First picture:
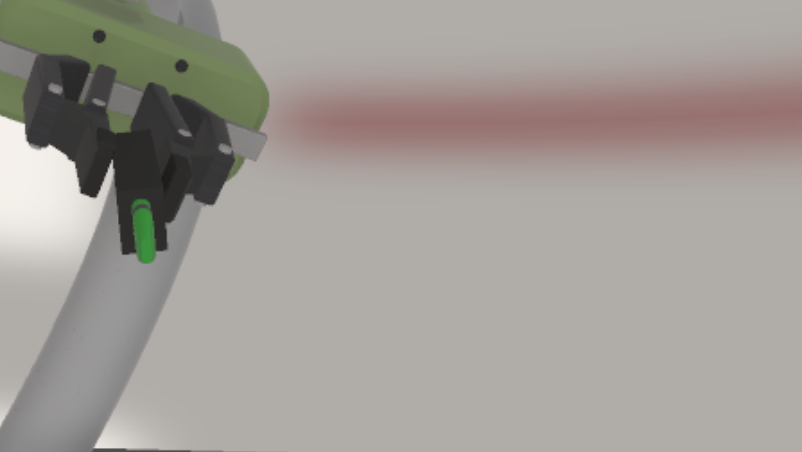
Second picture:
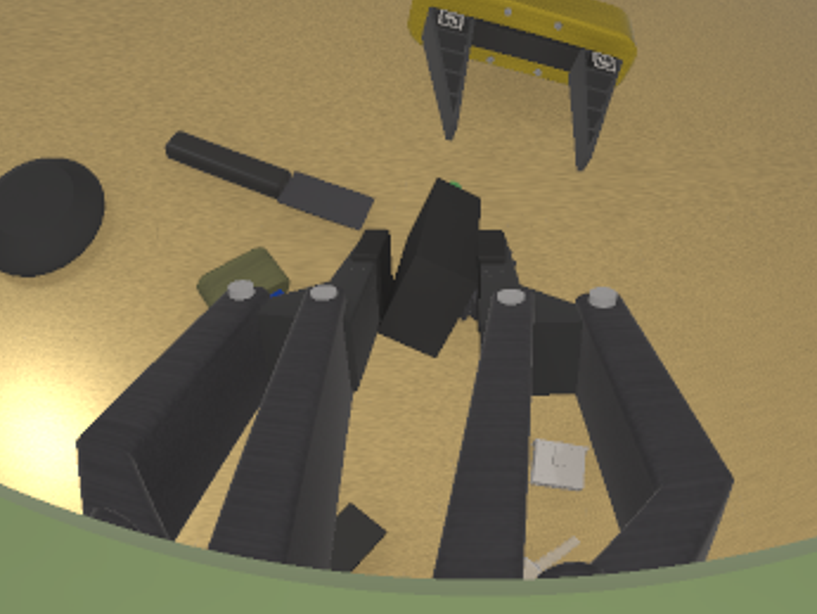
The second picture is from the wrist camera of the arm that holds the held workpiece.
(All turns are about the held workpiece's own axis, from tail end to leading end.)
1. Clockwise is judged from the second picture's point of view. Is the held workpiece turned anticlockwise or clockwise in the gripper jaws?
clockwise
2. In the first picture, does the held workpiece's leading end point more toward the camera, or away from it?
toward
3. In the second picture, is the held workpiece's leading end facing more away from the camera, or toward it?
away
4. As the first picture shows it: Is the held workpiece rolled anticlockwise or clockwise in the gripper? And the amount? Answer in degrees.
27° anticlockwise
